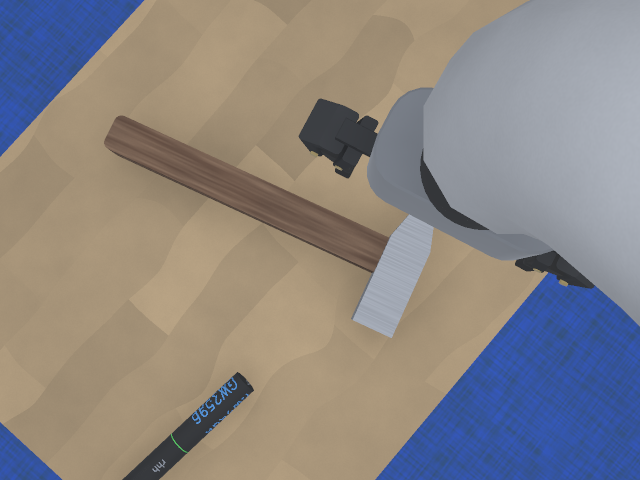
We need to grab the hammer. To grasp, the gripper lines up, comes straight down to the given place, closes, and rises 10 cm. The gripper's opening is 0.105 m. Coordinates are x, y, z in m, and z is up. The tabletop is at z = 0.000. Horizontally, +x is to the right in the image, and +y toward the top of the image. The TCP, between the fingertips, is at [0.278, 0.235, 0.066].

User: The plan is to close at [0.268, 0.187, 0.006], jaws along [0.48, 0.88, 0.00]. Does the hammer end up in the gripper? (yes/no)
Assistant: no
